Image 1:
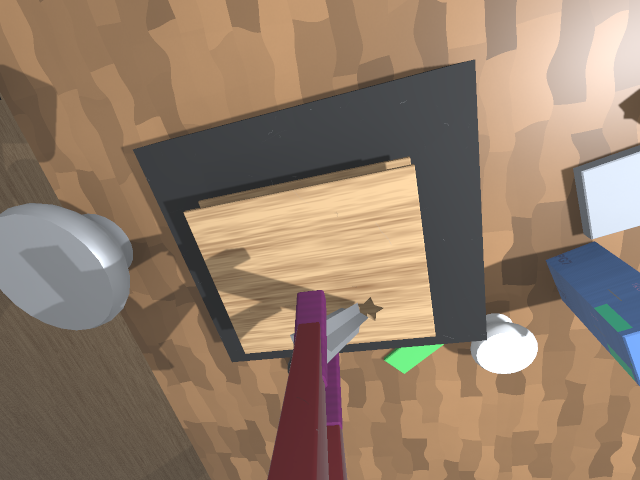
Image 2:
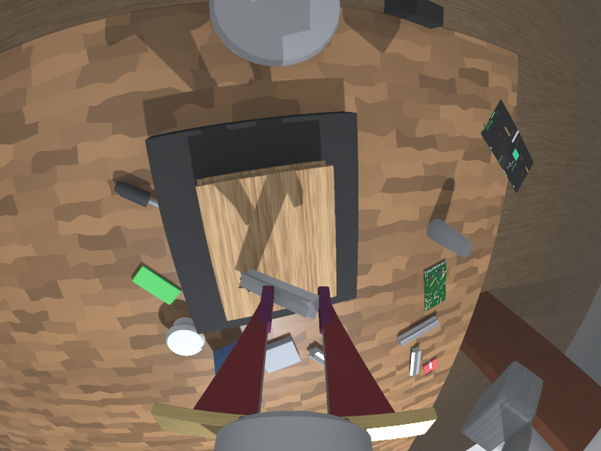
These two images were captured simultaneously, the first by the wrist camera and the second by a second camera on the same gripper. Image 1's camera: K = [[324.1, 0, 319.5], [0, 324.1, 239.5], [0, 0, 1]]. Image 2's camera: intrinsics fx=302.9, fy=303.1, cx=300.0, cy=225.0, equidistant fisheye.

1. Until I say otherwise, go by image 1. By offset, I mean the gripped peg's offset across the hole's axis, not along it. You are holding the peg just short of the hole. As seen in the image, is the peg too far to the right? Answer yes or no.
No
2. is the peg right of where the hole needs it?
no
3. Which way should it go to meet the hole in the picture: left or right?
Right
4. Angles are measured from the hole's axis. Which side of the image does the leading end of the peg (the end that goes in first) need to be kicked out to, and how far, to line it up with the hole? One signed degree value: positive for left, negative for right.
12°
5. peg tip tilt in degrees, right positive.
12
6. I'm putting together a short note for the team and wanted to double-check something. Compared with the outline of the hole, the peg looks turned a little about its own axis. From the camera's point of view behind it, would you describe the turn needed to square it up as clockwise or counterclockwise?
Counterclockwise
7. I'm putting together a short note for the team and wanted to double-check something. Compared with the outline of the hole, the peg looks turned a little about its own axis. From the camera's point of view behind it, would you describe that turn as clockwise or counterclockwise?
Clockwise
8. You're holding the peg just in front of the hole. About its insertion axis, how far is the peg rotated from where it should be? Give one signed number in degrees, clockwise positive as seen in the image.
+5°
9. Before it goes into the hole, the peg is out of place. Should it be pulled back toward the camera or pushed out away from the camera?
Pulled back
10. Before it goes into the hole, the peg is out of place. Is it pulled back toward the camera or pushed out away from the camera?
Pushed out
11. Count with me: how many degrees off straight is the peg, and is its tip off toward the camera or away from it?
29 degrees, away from the camera.
